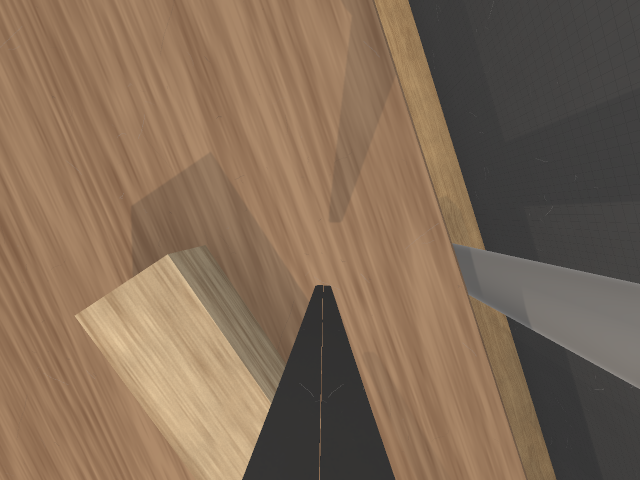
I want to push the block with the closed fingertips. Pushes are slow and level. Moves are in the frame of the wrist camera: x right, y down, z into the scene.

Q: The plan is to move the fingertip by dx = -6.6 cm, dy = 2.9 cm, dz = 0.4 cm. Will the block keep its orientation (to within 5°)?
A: No

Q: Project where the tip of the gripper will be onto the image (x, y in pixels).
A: (204, 339)

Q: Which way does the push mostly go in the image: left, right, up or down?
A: left

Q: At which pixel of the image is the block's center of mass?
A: (209, 363)

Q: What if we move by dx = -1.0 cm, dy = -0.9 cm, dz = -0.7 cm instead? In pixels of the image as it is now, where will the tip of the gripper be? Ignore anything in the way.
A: (303, 272)

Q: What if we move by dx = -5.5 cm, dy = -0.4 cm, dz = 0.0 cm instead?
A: (221, 280)

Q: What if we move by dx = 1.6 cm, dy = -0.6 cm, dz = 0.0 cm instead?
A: (353, 278)
